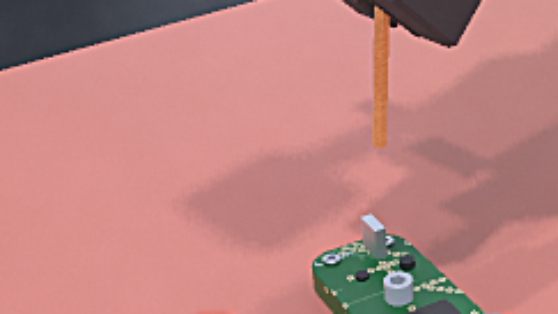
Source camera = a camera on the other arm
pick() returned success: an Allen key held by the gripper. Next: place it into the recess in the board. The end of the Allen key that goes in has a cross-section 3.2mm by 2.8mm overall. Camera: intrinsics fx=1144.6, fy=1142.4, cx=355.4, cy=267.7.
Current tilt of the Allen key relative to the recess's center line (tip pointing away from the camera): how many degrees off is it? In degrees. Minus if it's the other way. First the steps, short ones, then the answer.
If it were straight, the Allen key would be seen about 62° from end-on
It's seen about 54° from end-on
Its top leans 62 - 54 = 8° closer to the camera, so its tip points farther from the camera
Final answer: 8

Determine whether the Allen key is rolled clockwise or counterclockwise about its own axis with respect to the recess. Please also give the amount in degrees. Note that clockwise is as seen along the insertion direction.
Hard to tell from this view: somewhere between 3° counterclockwise and 71° counterclockwise. A closer look or another angle would help.

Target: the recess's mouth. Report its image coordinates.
[397, 280]

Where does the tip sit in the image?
[379, 144]

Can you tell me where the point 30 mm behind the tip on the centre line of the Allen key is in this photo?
[381, 17]

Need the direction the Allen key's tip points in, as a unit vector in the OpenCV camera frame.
[0.00, 0.74, 0.67]

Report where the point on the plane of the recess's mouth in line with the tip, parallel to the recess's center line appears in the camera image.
[389, 278]

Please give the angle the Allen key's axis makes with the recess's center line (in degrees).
10°
